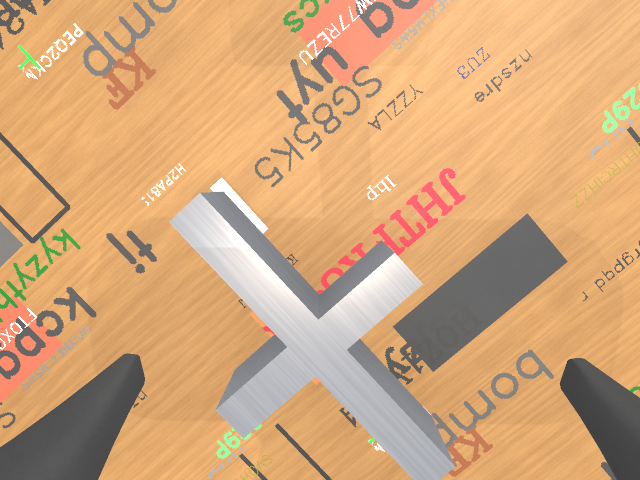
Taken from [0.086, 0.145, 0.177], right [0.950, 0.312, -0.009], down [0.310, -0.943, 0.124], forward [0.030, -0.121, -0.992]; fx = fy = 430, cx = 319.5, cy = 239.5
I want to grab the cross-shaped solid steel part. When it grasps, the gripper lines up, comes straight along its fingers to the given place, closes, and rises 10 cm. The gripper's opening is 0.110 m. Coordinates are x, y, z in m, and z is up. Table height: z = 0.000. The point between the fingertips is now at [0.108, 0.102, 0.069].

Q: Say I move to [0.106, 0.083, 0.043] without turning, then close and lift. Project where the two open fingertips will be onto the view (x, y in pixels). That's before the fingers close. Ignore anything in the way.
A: [154, 384] and [491, 387]

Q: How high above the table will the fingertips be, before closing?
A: 0.043 m

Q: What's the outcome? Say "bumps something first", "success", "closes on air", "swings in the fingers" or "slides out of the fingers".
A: closes on air

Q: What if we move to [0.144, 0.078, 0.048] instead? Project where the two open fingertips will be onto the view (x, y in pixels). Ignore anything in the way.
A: [257, 443] and [602, 447]
